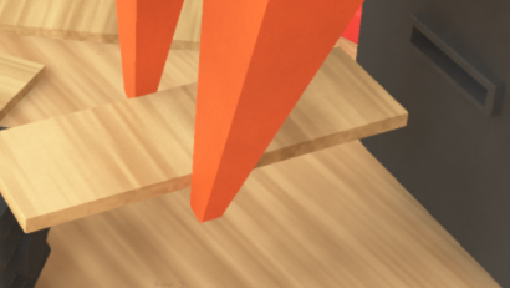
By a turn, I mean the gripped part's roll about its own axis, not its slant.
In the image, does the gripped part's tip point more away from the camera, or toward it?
Away
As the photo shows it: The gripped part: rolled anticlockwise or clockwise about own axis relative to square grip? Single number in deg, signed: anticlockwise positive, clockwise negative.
+12
